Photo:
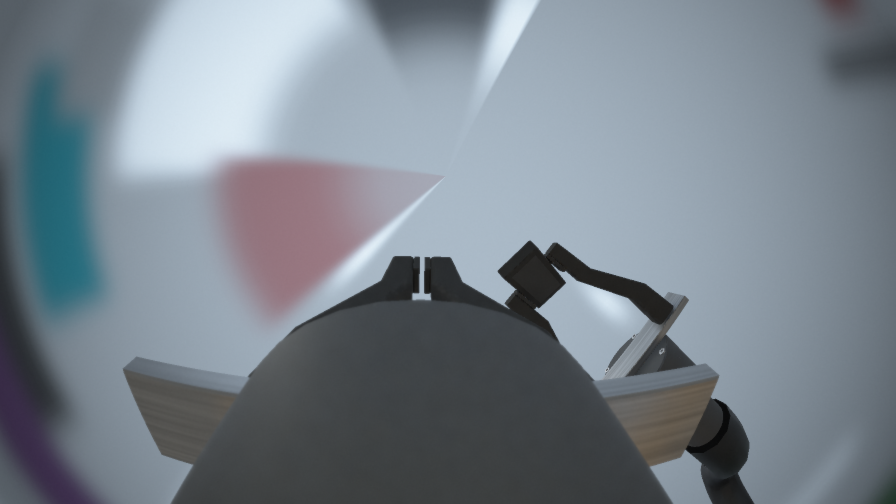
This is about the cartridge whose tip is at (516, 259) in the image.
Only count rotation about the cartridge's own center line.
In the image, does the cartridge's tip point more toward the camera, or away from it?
Toward
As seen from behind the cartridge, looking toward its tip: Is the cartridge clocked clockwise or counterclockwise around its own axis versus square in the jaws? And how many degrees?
Counterclockwise, 9°
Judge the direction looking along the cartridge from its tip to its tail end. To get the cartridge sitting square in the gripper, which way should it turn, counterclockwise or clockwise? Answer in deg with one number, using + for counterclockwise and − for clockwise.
9
